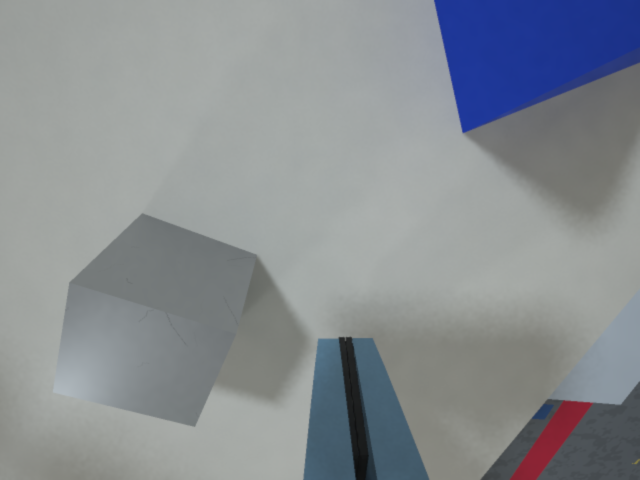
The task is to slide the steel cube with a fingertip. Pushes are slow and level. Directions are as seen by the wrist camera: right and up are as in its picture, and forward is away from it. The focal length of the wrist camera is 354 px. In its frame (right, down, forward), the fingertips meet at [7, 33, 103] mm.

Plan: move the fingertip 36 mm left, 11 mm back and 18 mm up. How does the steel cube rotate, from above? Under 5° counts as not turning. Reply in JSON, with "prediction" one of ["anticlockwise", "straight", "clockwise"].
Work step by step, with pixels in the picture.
The push goes from [343, 354] to [208, 297].
In the picture, it goes mostly left.
The center of mass is at [167, 315]. Projected to the push's height, it's at [175, 300].
The push's line passes above the center of mass.
Pushing left, above the center of mass, turns it counterclockwise.
Answer: {"prediction": "anticlockwise"}

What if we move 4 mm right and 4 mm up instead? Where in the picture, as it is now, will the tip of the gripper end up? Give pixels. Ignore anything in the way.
[358, 341]

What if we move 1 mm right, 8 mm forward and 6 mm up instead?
[345, 325]

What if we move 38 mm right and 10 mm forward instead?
[460, 344]

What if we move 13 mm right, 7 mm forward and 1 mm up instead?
[384, 344]

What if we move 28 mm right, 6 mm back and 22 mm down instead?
[447, 442]
